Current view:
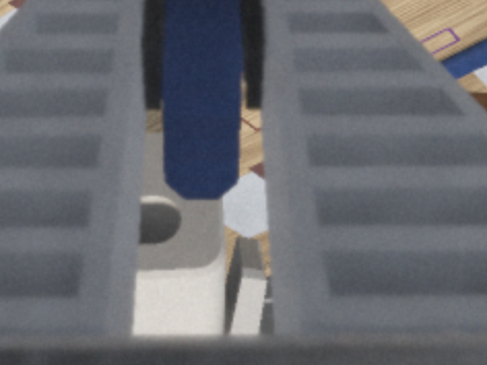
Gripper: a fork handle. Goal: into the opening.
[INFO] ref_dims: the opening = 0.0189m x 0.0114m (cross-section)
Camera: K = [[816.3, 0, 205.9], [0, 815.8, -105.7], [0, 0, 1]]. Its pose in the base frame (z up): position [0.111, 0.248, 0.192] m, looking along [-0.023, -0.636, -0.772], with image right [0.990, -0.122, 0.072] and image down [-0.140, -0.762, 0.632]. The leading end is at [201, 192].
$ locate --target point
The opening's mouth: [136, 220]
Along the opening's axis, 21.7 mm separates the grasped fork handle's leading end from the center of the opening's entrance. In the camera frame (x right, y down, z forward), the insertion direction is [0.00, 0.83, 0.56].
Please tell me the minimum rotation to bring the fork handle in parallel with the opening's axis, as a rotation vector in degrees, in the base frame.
[6, -1, 1]
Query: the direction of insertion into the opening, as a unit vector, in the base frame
[-0.13, -0.99, 0.09]
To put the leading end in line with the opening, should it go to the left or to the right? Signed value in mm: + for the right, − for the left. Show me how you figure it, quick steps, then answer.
Leading end at [201, 192], opening at [136, 220]
Gap along the axis ≈ 21.7 mm
Pushed straight in, it lands at [201, 259]
Its miss has a component of 63.4 px to the right
Scale that way ≈ 4.86 px/mm
Offset = 63.4 / 4.86 = 13.0 mm
Answer: -13.0
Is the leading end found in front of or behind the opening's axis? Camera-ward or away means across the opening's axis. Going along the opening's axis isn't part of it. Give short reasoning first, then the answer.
Leading end at [201, 192], opening at [136, 220]
Gap along the axis ≈ 21.7 mm
Pushed straight in, it lands at [201, 259]
Its miss has a component of 43.9 px toward the viewer
Scale that way ≈ 4.4 px/mm
Offset = 43.9 / 4.4 = 10.0 mm
Answer: In front
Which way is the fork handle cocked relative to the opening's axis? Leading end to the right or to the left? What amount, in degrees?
1° left
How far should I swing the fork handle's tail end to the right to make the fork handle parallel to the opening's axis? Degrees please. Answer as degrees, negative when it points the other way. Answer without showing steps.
-1
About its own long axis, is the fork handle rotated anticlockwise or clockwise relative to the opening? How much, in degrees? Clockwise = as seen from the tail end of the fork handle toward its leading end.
2° clockwise
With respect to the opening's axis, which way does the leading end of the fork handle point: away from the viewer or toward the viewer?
Toward
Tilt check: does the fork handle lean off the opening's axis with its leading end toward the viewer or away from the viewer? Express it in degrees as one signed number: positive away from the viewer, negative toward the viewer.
-6
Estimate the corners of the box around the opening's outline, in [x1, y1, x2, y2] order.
[91, 196, 181, 245]
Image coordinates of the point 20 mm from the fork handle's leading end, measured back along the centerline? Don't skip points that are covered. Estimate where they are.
[201, 110]
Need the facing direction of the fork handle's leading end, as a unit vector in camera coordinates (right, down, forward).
[-0.01, 0.89, 0.46]
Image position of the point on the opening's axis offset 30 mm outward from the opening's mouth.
[128, 124]
